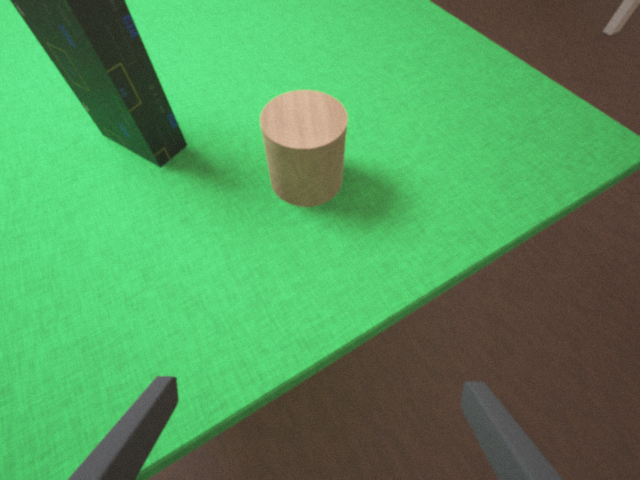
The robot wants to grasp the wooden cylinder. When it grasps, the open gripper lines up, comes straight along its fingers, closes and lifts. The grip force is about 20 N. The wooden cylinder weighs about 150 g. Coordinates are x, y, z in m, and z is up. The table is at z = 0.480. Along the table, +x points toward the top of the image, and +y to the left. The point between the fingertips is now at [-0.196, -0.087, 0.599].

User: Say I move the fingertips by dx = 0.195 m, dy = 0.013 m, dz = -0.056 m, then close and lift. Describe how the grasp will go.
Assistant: It's held firmly, and lifts cleanly.

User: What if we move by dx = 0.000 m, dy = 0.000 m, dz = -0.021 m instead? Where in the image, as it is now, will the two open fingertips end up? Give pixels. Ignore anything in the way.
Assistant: [196, 396] and [443, 401]

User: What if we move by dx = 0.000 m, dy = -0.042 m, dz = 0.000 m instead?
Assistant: [297, 388] and [582, 394]
